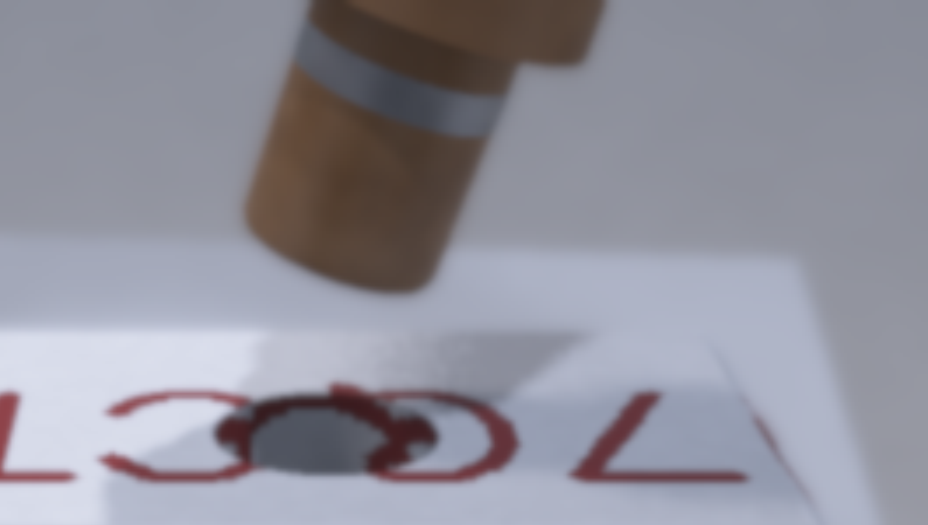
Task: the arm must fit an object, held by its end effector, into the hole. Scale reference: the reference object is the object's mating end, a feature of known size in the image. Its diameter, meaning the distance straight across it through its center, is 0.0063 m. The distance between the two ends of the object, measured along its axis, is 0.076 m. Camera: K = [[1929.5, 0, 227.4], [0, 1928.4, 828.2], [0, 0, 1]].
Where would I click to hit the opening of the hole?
(326, 430)
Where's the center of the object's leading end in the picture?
(337, 248)
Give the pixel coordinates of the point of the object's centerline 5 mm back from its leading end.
(395, 87)
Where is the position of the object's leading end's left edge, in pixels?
(239, 215)
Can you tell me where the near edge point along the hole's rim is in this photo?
(324, 475)
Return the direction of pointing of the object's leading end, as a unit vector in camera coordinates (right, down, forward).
[-0.31, 0.76, 0.58]
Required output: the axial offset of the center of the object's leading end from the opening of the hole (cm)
0.57 cm
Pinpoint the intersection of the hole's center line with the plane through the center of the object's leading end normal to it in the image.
(331, 251)
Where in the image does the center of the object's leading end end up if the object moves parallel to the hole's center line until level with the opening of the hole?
(331, 426)
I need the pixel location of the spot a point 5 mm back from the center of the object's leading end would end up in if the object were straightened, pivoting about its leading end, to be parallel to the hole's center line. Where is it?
(342, 76)
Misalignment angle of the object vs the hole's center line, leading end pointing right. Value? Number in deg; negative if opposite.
-18
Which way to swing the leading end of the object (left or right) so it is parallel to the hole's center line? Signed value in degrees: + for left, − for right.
-18
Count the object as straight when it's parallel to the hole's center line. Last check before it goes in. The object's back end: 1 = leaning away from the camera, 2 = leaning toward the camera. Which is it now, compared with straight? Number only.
2
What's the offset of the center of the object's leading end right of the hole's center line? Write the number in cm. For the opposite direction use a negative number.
0.02
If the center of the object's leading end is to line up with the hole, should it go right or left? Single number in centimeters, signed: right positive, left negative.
-0.02
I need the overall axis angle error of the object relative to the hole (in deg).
18 degrees
